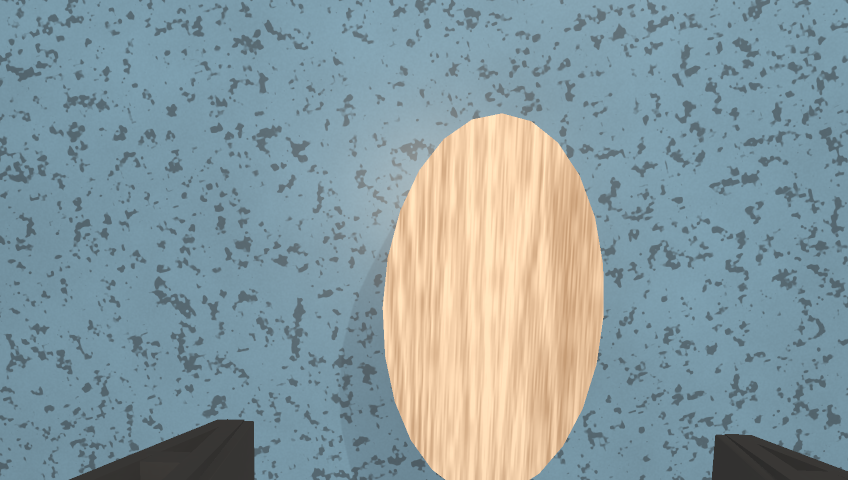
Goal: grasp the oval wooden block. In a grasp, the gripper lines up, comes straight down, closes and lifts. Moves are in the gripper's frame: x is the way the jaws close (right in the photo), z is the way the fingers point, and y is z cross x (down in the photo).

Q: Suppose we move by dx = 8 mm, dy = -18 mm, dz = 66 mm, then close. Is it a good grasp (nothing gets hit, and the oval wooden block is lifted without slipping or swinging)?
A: Yes.

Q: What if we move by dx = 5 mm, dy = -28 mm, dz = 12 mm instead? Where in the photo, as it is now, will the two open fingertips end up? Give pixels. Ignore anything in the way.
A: (300, 285) and (719, 296)

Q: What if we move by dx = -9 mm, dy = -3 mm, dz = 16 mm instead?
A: (234, 404) and (625, 415)
